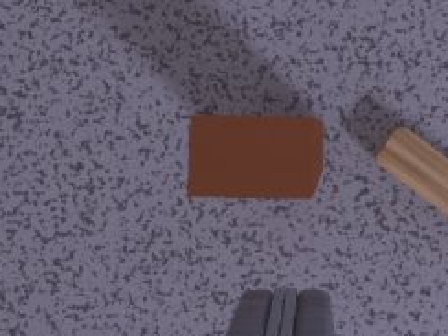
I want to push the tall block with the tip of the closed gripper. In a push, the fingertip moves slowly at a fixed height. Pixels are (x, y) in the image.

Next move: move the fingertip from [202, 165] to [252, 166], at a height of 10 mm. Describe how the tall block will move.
It slides, and turns counterclockwise by about 15° (seen from above).

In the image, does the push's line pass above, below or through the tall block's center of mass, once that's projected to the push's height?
Below it

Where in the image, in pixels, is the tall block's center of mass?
[273, 149]

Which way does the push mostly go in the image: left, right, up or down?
right
